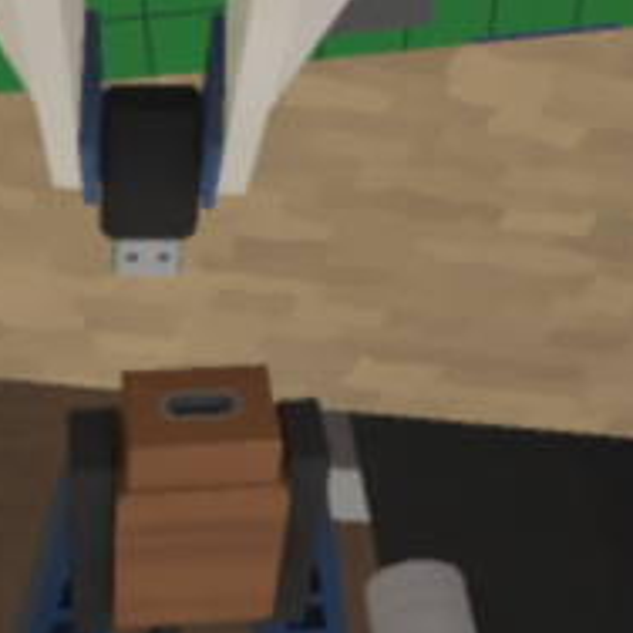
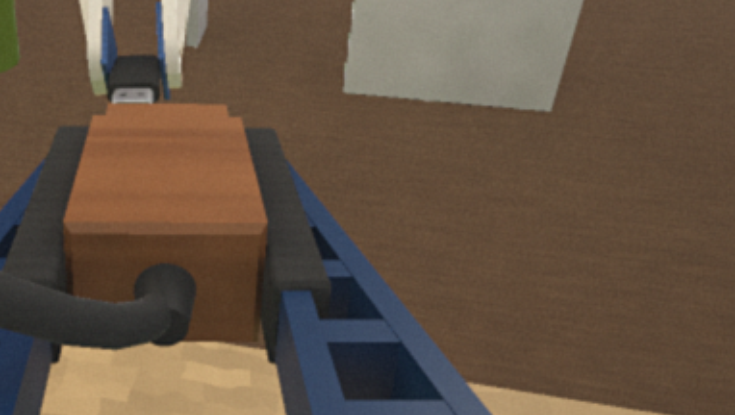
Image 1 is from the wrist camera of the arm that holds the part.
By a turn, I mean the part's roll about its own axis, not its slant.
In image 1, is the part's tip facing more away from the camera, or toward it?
away
